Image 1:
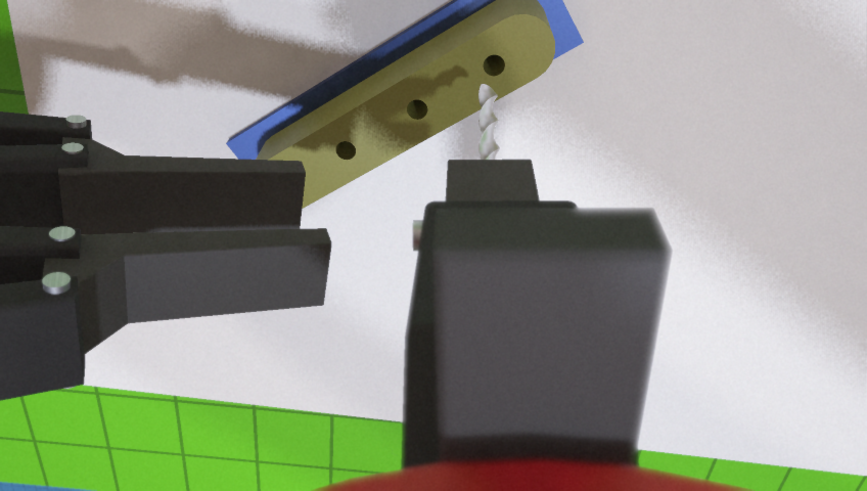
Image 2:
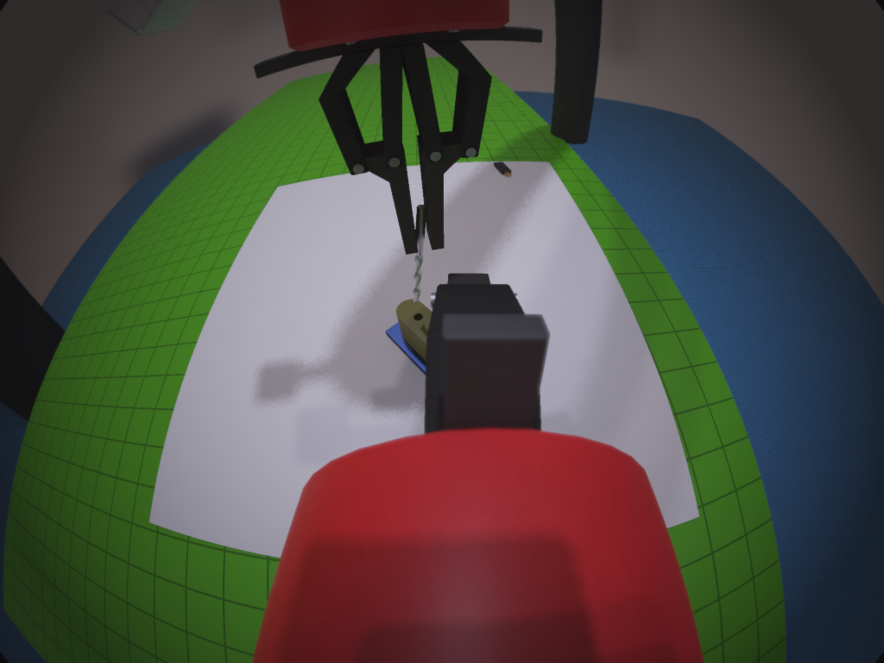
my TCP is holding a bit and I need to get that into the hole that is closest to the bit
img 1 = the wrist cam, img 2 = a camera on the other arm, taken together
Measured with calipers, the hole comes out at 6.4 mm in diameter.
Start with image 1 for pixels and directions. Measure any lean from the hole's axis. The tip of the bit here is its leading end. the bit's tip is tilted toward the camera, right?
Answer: yes

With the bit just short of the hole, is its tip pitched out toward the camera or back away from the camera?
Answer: Out toward the camera

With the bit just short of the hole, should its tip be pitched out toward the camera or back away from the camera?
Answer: Back away from the camera

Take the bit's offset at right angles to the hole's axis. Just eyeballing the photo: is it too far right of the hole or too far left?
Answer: It's too far left.

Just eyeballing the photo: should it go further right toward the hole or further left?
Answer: It should go further right.

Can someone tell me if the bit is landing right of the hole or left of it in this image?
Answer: It's landing left of it.
